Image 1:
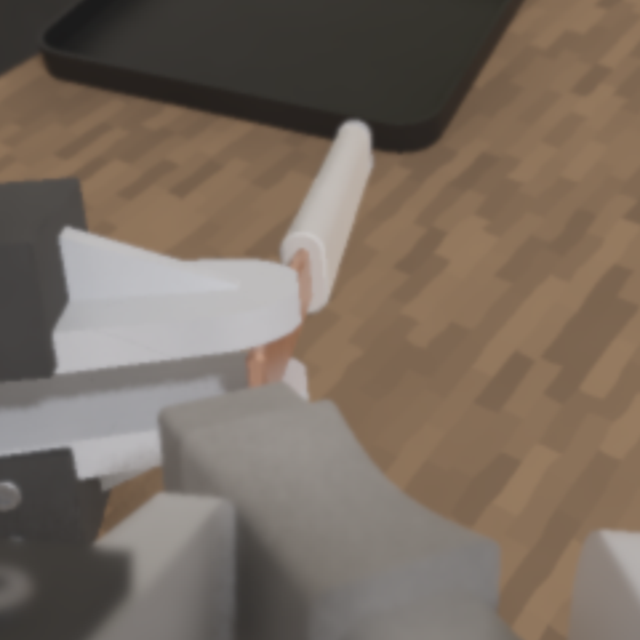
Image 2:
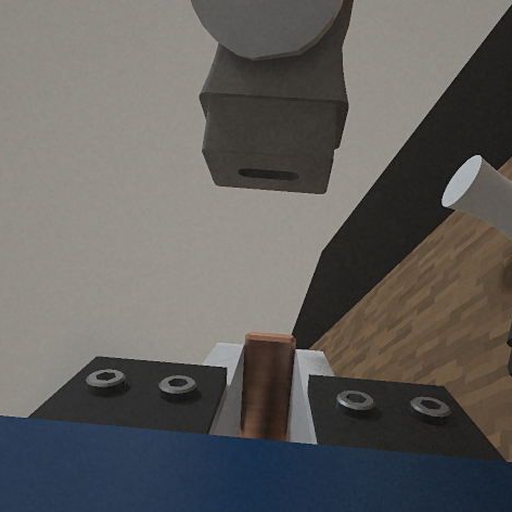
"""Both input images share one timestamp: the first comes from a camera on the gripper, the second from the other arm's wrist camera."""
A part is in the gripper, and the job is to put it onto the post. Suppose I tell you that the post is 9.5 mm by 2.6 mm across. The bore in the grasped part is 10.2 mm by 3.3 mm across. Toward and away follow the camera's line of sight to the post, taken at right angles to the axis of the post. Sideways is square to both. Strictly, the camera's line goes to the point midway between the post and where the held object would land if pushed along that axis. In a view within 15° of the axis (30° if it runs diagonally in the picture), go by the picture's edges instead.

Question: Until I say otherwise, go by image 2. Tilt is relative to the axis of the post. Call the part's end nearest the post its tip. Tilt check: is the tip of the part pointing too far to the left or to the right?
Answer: left

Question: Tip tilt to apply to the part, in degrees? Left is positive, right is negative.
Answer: -2°

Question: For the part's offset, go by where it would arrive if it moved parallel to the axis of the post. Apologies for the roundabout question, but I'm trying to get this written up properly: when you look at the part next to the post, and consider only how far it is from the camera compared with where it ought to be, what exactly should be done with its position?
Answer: Move it closer to the camera

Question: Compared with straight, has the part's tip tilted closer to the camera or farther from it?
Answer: Closer to the camera.

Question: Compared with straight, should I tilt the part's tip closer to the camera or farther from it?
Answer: Farther from the camera.

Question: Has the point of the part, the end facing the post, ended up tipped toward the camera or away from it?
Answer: Toward the camera

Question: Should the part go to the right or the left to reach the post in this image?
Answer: The right

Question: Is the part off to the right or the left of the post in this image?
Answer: The left

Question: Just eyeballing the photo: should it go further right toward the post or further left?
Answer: It should go further right.
